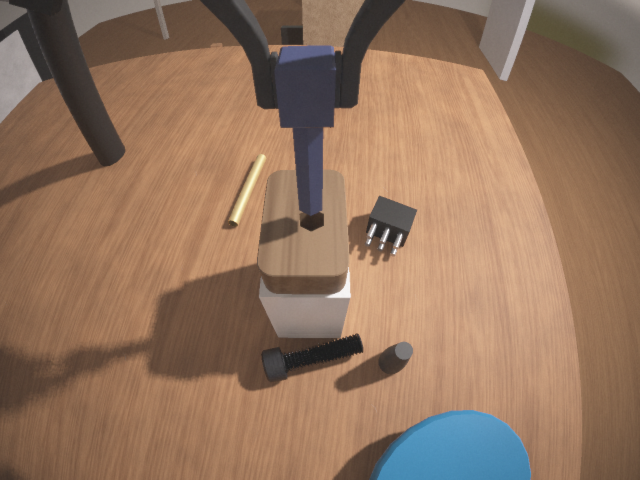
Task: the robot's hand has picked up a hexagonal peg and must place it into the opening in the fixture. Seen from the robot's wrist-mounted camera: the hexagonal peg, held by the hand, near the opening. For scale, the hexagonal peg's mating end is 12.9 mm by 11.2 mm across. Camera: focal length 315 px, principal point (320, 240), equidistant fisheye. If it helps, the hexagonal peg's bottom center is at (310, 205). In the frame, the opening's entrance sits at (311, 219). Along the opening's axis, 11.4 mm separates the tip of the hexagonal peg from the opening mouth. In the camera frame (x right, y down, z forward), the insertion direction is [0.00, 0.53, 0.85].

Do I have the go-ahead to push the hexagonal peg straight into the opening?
Yes. It's lined up and straight, so push it straight in.
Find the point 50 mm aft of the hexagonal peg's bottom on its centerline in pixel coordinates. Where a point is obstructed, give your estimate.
(308, 122)
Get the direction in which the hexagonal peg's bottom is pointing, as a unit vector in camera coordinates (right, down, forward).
[0.00, 0.53, 0.85]
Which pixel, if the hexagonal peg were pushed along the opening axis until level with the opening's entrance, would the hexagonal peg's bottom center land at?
(311, 219)
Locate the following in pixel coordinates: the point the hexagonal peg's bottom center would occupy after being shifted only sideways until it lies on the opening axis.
(310, 205)
